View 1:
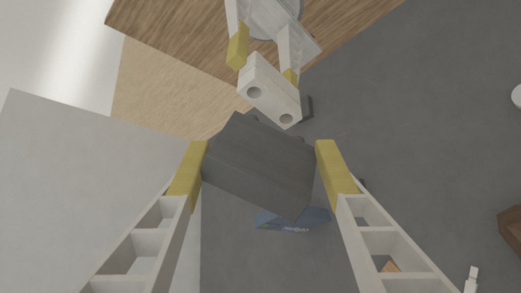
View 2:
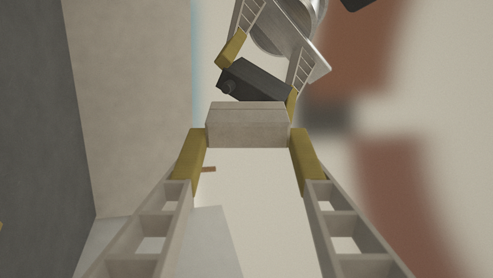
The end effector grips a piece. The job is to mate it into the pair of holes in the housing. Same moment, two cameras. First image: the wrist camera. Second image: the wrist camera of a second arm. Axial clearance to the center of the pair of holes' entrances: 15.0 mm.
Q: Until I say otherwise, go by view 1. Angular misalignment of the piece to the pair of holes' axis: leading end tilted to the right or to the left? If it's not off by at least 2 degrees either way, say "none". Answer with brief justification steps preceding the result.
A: Leading end at [275, 130]
30 mm back along its center line: [258, 173]
If it were straight, that would be at [276, 186]
The difference has a component of 17.7 px to the left
At about 2.73 px/mm, that's 17.7 / 2.73 = 6.5 mm
Its tail end leans asin(6.5 / 30) = 13° that way, so its leading end points to the right
Final answer: right
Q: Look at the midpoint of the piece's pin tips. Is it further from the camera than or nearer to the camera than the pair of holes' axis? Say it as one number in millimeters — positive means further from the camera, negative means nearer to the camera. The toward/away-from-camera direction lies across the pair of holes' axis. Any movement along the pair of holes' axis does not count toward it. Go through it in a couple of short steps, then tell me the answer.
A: View 1: leading end at [275, 130], pair of holes at [270, 106]
View 2: leading end at [243, 100], pair of holes at [247, 112]
Let g be the gap along the axis, d the offset away from view 1's camera, and s the offset to the right in view 1
s ≈ 1.9 mm
In view 1 it looks 10.5 mm out along the axis: 0.64 g + 0.77 d - 0.01 s = 10.5
In view 2 it looks 6.6 mm out along the axis: 0.4 g - 0.61 d + 0.69 s = 6.6
Solving: g = 15.0 mm, d = 1.2 mm
Final answer: 1.2
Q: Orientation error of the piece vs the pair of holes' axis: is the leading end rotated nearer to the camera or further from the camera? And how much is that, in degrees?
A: further, 13 degrees
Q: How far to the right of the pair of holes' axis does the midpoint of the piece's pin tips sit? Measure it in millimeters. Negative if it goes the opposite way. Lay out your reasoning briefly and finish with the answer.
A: Leading end at [275, 130], pair of holes at [270, 106]
Gap along the axis ≈ 15.0 mm
Pushed straight in, it lands at [274, 108]
Its miss has a component of 4.0 px to the right
Scale that way ≈ 2.11 px/mm
Offset = 4.0 / 2.11 = 1.9 mm
Final answer: 1.9
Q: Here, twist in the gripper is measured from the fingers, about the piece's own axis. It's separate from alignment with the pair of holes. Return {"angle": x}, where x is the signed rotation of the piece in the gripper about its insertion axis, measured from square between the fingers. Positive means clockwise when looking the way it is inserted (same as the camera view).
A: {"angle": 21}
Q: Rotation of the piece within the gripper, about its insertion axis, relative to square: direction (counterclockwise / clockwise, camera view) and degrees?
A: clockwise, 21°
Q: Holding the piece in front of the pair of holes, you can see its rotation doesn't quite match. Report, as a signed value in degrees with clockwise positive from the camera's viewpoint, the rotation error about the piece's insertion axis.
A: -26 degrees
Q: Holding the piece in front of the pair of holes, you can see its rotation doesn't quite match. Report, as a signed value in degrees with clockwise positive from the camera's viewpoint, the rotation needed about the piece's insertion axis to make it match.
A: +26 degrees
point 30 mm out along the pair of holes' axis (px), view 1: [271, 154]
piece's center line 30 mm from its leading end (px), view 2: [259, 84]
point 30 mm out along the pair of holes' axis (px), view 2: [247, 91]
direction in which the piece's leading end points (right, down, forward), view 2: [-0.31, 0.44, -0.84]
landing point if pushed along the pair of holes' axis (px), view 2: [243, 111]
